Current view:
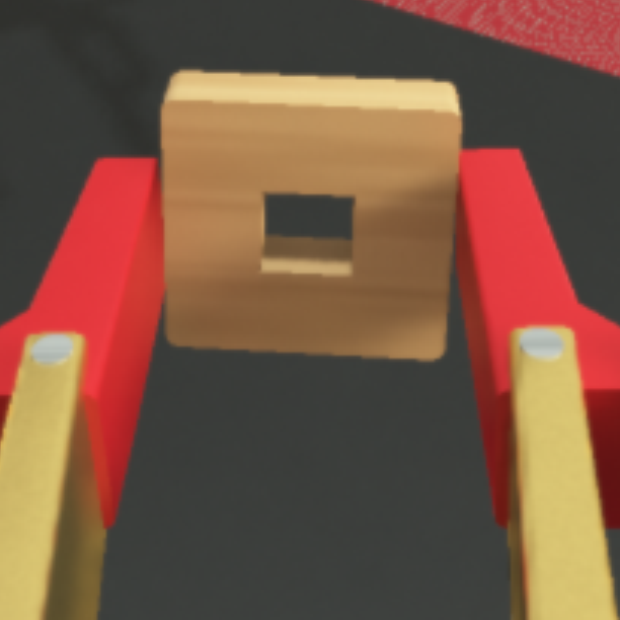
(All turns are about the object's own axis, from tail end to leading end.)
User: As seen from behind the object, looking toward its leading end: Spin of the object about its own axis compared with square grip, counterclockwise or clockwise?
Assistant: Clockwise
